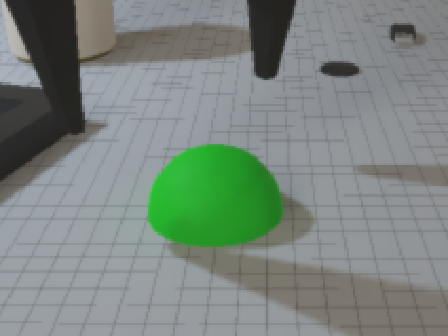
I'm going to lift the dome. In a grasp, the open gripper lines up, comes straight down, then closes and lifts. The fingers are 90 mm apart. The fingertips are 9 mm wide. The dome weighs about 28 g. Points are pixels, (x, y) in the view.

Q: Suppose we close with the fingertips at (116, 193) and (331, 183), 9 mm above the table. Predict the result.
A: It's held firmly, and lifts cleanly.
